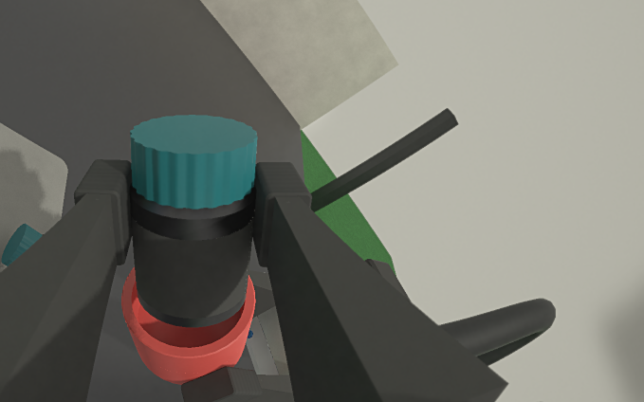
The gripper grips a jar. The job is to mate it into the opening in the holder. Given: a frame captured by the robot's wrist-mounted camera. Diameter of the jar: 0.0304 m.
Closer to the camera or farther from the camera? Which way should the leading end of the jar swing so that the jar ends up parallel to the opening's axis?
farther
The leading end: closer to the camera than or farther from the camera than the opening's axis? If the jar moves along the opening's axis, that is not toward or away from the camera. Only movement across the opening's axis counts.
closer
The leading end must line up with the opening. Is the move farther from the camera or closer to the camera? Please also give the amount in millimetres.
farther, 3 mm
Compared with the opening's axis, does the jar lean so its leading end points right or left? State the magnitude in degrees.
left, 2 degrees
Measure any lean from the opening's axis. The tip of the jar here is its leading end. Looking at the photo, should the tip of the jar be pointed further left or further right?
It should be pointed further right.
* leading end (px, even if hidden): (191, 294)
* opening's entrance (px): (188, 295)
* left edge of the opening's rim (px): (131, 296)
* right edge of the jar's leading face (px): (238, 292)
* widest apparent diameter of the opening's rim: 114 px
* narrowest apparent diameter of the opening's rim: 97 px
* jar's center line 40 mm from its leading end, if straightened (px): (188, 201)
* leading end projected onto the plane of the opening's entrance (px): (192, 304)
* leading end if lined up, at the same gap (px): (187, 284)
